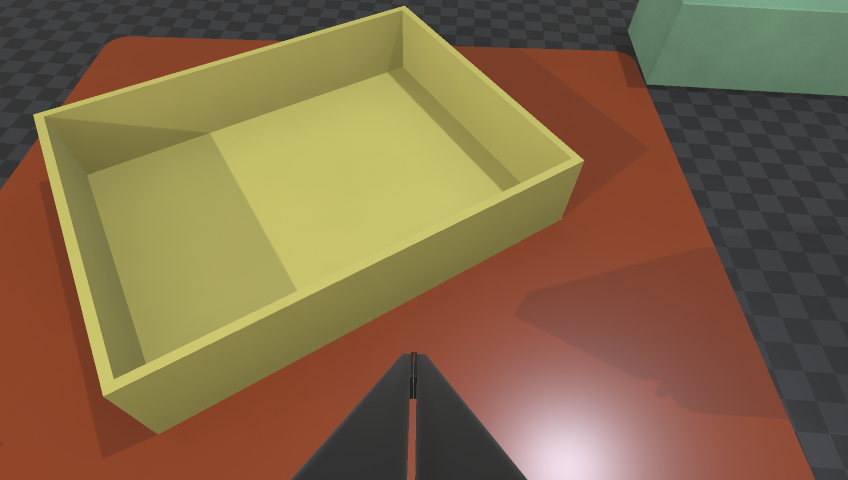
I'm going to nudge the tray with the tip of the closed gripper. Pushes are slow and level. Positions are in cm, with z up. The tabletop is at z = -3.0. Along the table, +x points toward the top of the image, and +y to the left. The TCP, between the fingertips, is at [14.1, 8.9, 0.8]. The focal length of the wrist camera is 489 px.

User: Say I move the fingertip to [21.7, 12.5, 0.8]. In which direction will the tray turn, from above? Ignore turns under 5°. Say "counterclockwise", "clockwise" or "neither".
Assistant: neither
